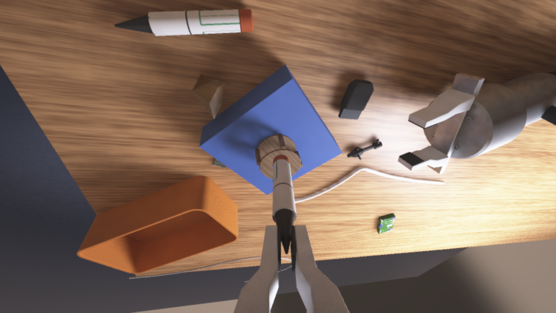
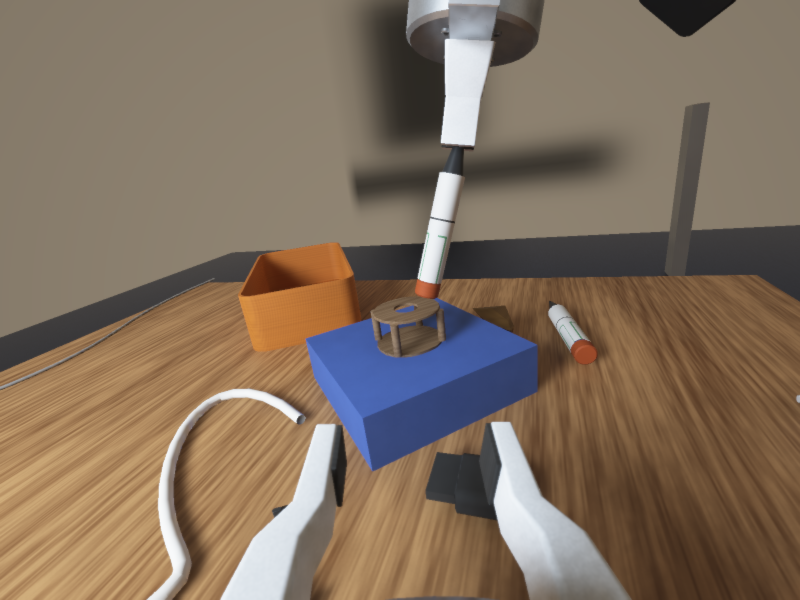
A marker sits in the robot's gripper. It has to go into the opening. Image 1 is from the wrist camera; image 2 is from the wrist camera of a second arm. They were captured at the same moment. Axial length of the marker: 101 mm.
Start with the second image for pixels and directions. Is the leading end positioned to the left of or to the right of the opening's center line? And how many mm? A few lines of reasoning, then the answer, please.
Leading end at (426, 295), opening at (405, 307)
Gap along the axis ≈ 7.1 mm
Pushed straight in, it lands at (427, 306)
Its miss has a component of 21.4 px to the right
Scale that way ≈ 1.56 px/mm
Offset = 21.4 / 1.56 = 13.7 mm
Answer: right, 13.7 mm
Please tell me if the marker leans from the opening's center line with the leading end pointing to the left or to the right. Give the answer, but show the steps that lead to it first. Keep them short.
Leading end at (426, 295)
50 mm back along its center line: (443, 216)
If it were straight, that would be at (417, 216)
The difference has a component of 26.0 px to the right
At about 1.69 px/mm, that's 26.0 / 1.69 = 15.4 mm
Its rear end leans asin(15.4 / 50) = 18° that way, so its leading end points to the left
Answer: left
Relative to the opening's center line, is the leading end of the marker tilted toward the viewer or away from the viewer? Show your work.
If it were straight, the marker would be seen about 70° from end-on
It's seen about 77° from end-on
Its rear end leans 77 - 70 = 7° away from the viewer, so its leading end points toward the viewer
Answer: toward
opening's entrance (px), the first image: (279, 166)
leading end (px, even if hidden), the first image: (281, 161)
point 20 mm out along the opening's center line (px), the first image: (283, 181)
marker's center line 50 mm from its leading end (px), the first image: (283, 193)
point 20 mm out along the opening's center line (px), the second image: (402, 278)
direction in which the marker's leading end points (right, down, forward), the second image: [-0.19, 0.95, 0.25]
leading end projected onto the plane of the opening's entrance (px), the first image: (279, 156)
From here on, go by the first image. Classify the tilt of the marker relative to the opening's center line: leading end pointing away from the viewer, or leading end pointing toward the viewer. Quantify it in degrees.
away, 18°
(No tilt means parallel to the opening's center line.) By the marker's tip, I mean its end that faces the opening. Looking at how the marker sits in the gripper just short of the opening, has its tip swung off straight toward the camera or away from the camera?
Its tip has swung 18° away from the camera.
